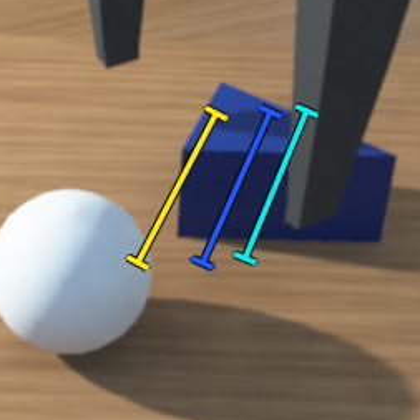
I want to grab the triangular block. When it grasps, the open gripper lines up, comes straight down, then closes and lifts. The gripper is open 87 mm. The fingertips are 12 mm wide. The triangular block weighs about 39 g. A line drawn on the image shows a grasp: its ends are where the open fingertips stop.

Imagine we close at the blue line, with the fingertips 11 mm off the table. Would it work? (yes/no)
yes
